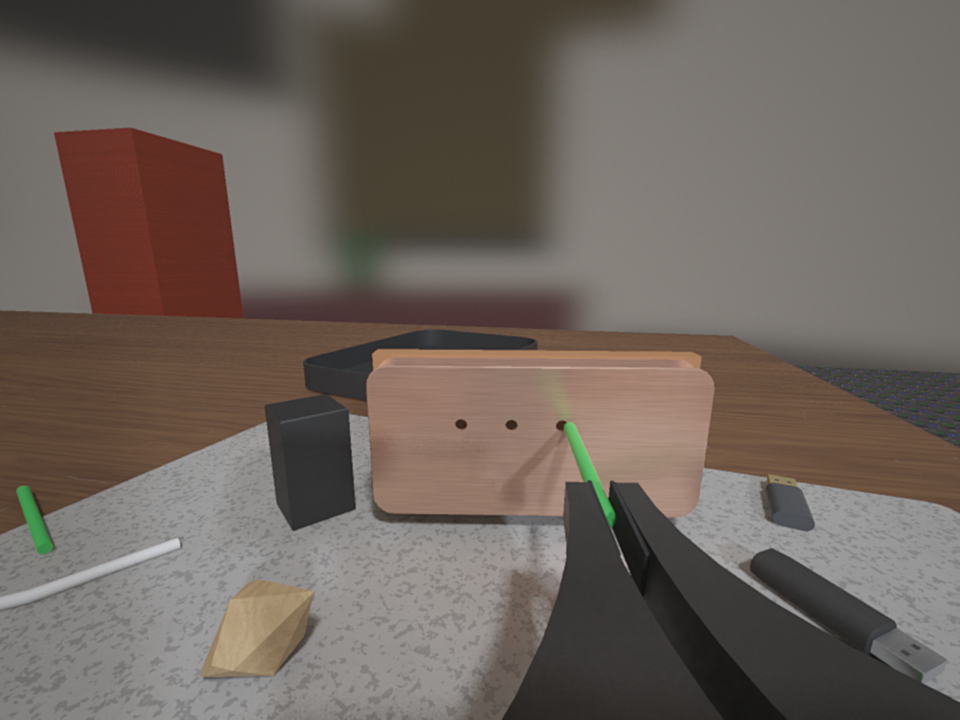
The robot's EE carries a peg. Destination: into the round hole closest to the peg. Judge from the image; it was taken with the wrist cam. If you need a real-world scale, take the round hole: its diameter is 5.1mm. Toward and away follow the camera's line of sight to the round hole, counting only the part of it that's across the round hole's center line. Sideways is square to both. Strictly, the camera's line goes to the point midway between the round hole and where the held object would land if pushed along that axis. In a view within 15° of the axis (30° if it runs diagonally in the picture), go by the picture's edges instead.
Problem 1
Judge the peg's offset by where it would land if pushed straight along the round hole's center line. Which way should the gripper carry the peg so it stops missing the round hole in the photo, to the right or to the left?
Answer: It should carry it to the left.
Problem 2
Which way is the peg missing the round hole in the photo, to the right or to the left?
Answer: It's missing it to the right.
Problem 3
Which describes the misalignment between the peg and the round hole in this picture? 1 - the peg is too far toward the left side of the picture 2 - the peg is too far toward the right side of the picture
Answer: 2
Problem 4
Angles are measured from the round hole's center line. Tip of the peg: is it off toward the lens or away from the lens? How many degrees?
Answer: Away from the lens, 4°
